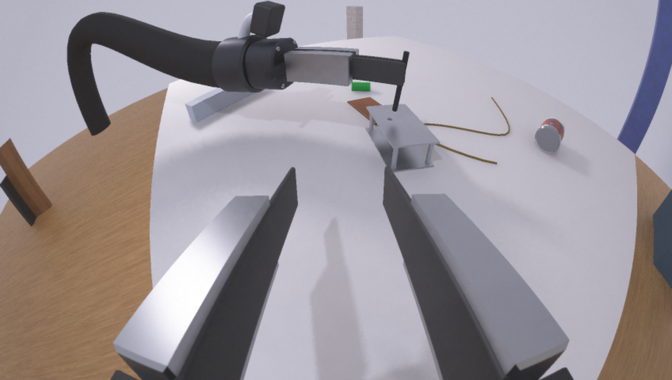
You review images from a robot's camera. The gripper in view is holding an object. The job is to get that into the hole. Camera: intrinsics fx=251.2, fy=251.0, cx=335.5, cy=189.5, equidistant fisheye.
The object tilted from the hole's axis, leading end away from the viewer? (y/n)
Yes

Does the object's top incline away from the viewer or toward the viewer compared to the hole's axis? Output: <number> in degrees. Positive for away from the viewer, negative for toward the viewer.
-4

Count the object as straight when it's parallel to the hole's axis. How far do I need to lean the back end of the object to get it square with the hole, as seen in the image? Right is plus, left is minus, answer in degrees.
-6°

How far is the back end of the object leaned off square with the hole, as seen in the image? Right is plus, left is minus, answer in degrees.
6°

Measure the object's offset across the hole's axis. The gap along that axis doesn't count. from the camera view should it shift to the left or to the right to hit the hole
to the left

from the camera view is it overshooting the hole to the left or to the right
to the right
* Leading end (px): (394, 111)
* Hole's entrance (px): (389, 119)
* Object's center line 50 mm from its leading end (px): (403, 67)
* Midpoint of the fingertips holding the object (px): (405, 73)
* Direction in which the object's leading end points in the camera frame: [-0.05, 0.65, 0.76]
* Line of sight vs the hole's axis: 63 deg
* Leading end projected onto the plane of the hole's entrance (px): (393, 119)
